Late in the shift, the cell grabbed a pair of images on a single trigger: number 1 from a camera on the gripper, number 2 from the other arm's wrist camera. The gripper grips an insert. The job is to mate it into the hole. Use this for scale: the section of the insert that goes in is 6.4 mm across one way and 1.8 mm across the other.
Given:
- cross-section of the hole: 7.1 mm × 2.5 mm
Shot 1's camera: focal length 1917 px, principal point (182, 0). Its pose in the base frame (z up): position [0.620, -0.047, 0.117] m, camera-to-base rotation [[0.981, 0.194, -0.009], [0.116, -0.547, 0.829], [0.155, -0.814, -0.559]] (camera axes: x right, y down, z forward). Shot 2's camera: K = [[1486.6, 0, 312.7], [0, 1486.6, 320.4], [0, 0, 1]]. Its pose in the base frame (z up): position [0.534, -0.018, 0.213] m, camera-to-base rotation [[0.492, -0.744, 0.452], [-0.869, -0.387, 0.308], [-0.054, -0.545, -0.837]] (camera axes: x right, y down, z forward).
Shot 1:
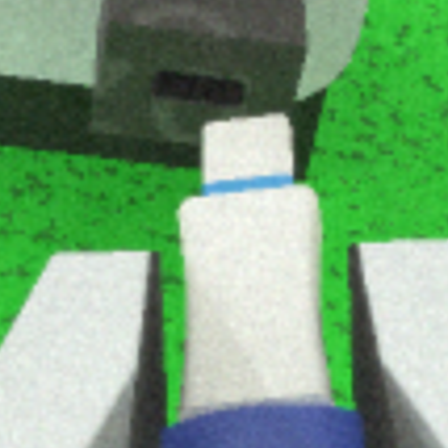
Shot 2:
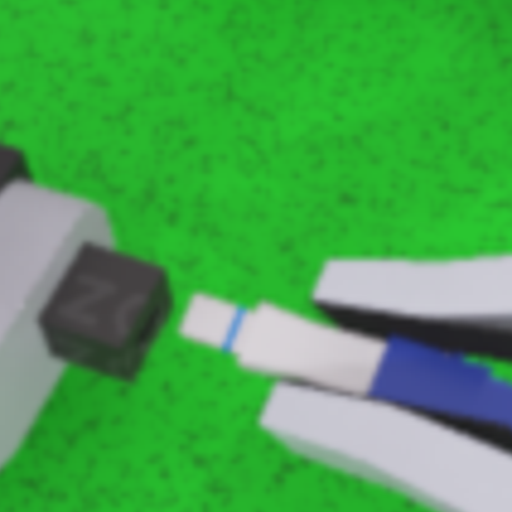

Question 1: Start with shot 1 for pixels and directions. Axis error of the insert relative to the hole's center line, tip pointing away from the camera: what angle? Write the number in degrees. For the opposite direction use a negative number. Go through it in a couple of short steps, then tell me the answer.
If it were straight, the insert would be seen about 38° from end-on
It's seen about 38° from end-on
Its rear end leans 38 - 38 = 0°
So: 0
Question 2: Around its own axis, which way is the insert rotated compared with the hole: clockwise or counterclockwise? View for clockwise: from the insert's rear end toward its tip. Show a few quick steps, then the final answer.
Across its tip, its midline runs from (203, 132) to (289, 122)
Matched to the hole, that would run from (203, 122) to (289, 133)
So it's rolled about 18° counterclockwise
So: counterclockwise
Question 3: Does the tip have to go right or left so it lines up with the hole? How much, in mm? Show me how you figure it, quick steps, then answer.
Tip at (246, 127), hole at (197, 89)
Gap along the axis ≈ 5.1 mm
Pushed straight in, it lands at (244, 86)
Its miss has a component of 47.4 px right
Scale that way ≈ 13.15 px/mm
Offset = 47.4 / 13.15 = 3.6 mm
So: left, 3.6 mm
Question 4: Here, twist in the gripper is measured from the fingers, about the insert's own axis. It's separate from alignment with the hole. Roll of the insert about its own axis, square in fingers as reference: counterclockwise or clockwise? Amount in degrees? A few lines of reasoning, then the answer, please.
Across its tip, its midline runs from (203, 132) to (289, 122)
Square in the fingers, that would run from (203, 129) to (289, 126)
So it's rolled about 6° counterclockwise
So: counterclockwise, 6°
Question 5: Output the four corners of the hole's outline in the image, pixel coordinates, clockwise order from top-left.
(154, 70), (246, 82), (240, 108), (149, 96)
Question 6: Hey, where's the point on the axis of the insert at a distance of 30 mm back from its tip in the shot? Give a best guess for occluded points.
(258, 433)
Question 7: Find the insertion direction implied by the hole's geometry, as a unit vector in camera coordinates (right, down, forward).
[0.00, -0.57, 0.82]
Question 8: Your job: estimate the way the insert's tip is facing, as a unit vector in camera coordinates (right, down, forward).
[0.00, -0.57, 0.82]
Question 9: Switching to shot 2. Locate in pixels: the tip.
(189, 314)
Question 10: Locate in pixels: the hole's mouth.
(148, 326)
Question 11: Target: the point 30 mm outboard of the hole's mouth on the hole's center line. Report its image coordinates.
(335, 388)
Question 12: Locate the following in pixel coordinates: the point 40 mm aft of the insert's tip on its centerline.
(444, 399)
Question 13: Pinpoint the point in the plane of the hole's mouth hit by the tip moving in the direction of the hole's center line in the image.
(158, 304)
